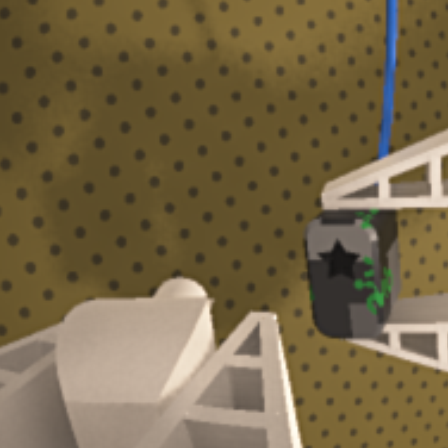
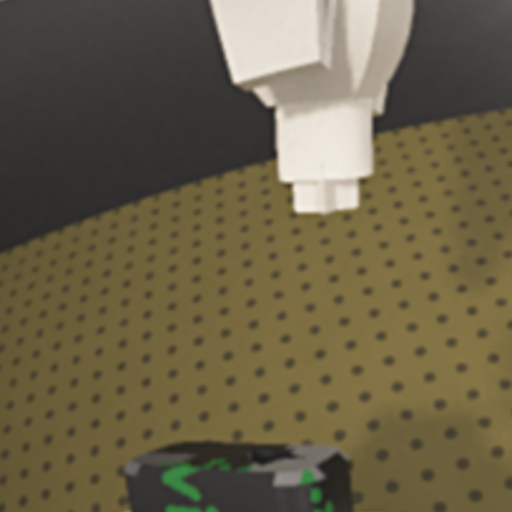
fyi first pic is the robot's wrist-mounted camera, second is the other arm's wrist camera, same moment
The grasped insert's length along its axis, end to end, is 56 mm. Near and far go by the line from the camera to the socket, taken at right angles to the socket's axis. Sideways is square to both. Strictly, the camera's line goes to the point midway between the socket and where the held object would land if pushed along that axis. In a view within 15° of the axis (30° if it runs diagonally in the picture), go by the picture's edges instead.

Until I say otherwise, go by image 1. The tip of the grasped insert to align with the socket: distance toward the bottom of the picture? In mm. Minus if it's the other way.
1.8
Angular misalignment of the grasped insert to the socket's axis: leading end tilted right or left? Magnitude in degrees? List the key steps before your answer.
Leading end at (189, 308)
50 mm back along its center line: (133, 433)
If it were straight, that would be at (41, 432)
The difference has a component of 89.4 px right
At about 5.32 px/mm, that's 89.4 / 5.32 = 16.8 mm
Its tail end leans asin(16.8 / 50) = 20° that way, so its leading end points left
=> 20° left
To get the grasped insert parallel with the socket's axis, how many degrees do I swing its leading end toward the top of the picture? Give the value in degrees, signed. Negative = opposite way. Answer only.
3
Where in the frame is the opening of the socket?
(339, 261)
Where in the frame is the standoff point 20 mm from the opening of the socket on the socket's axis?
(316, 289)
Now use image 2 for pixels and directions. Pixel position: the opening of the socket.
(268, 456)
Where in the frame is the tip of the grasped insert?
(327, 207)
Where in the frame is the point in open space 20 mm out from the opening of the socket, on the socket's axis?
(259, 322)
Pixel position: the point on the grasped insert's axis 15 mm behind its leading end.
(323, 125)
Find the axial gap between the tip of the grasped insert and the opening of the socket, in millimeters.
40.2
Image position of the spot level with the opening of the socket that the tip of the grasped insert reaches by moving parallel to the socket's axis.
(333, 428)
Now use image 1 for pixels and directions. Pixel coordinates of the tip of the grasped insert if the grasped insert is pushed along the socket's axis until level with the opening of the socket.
(260, 250)
